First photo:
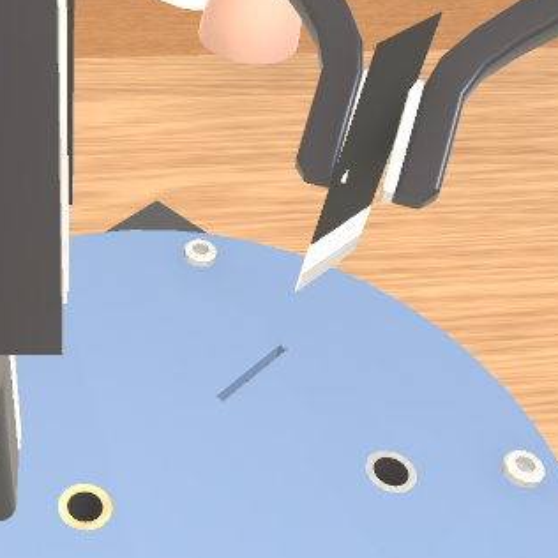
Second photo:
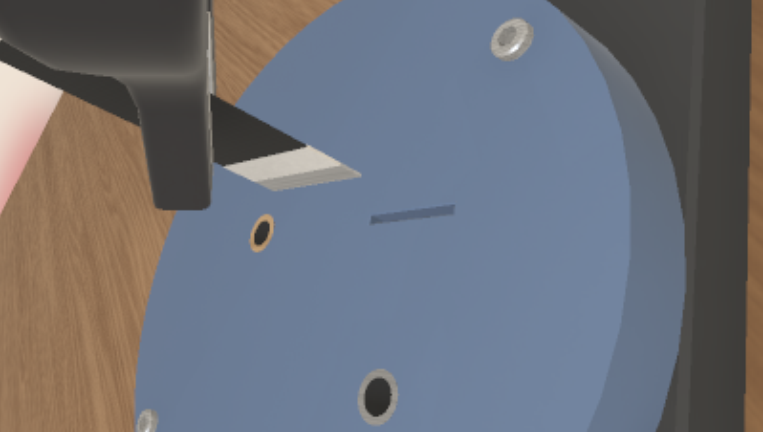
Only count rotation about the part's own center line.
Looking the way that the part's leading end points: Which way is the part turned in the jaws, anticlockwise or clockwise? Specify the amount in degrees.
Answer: clockwise, 24.0°
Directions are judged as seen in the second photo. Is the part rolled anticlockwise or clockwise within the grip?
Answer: clockwise
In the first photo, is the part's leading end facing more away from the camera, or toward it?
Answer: away
